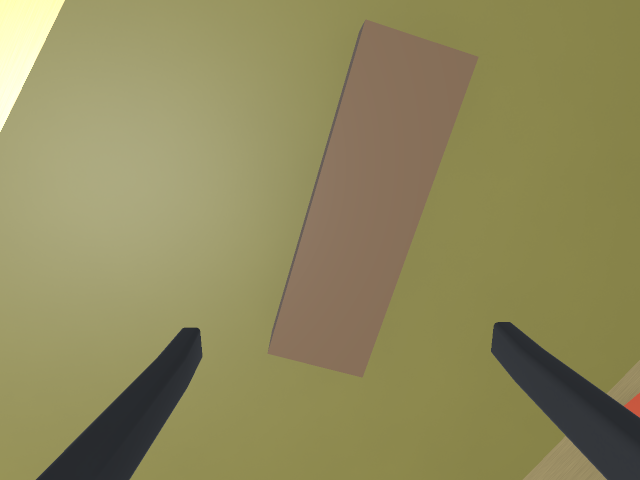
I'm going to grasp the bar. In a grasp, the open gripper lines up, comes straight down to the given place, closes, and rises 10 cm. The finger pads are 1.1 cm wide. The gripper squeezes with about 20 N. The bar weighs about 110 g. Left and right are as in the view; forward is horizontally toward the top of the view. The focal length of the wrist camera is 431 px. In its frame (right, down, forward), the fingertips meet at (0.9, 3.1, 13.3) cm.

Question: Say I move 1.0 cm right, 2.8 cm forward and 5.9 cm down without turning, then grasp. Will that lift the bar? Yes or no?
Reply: Yes

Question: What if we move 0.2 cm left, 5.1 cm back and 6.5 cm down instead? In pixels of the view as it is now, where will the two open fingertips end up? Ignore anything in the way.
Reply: (237, 372) and (422, 368)

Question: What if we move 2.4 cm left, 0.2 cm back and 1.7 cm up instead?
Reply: (99, 382) and (429, 376)

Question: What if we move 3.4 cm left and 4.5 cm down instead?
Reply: (145, 289) and (366, 286)

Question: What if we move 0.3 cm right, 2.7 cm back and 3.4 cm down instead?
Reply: (235, 363) and (459, 359)
